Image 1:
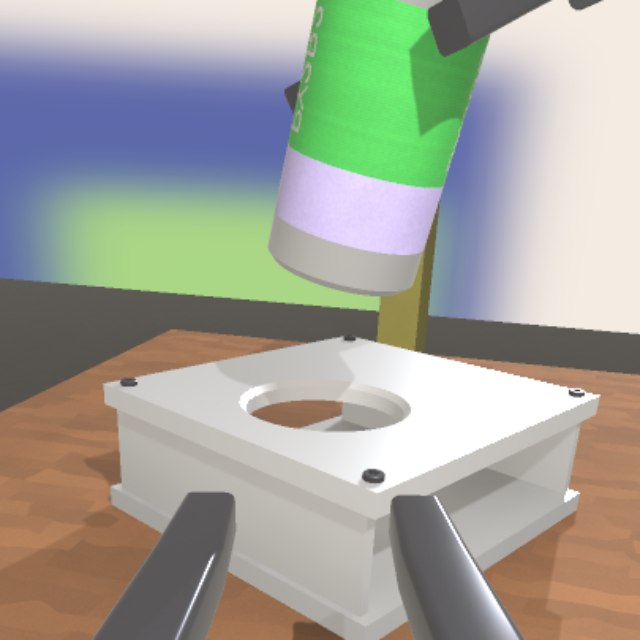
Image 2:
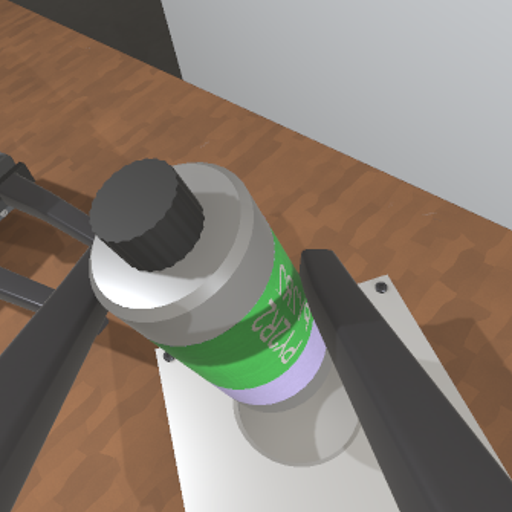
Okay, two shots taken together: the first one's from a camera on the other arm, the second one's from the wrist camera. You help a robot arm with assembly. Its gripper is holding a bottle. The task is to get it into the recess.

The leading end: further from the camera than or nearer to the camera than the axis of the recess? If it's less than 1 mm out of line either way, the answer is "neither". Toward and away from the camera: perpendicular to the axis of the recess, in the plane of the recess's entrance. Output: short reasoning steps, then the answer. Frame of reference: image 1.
Image 1: leading end at (339, 270), recess at (325, 402)
Image 2: leading end at (274, 351), recess at (296, 397)
Let g be the gap along the axis, d the offset away from image 1's camera, and s the offset to the right in image 1
s ≈ 1.8 mm
In image 1 it looks 35.5 mm out along the axis: 0.95 g + 0.3 d = 35.5
In image 2 it looks -4.8 mm across the axis (right is positive): 0.79 d - 0.62 s = -4.8
Solving: g = 38.8 mm, d = -4.7 mm
So: nearer
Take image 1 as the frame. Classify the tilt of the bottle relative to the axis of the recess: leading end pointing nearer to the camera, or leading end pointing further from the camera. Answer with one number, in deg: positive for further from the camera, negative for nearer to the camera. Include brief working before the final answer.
If it were straight, the bottle would be seen about 83° from end-on
It's seen about 75° from end-on
Its top leans 83 - 75 = 8° nearer to the camera, so its leading end points further from the camera
So: 8
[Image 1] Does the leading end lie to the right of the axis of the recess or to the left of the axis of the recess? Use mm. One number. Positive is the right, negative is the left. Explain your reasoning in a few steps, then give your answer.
Leading end at (339, 270), recess at (325, 402)
Gap along the axis ≈ 38.6 mm
Pushed straight in, it lands at (331, 408)
Its miss has a component of 6.3 px to the right
Scale that way ≈ 3.44 px/mm
Offset = 6.3 / 3.44 = 1.8 mm
So: 1.8
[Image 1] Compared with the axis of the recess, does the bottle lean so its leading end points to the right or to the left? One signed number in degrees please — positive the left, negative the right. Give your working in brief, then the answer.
Leading end at (339, 270)
50 mm back along its center line: (392, 61)
If it were straight, that would be at (351, 56)
The difference has a component of 40.4 px to the right
At about 4.22 px/mm, that's 40.4 / 4.22 = 9.6 mm
Its top leans asin(9.6 / 50) = 11° that way, so its leading end points to the left
So: 11
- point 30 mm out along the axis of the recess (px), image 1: (330, 299)
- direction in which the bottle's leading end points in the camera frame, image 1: [-0.23, 0.83, 0.51]
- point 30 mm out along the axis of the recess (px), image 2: (291, 364)
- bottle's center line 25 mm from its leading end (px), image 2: (247, 322)
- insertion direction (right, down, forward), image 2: [0.20, 0.62, 0.76]
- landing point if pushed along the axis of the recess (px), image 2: (284, 395)
